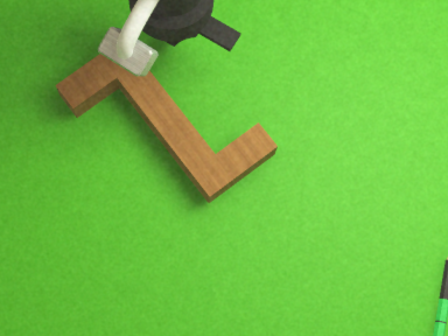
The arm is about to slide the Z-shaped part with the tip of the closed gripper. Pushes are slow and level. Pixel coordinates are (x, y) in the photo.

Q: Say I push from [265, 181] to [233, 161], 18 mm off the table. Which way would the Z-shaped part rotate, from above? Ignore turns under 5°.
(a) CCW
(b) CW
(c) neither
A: c
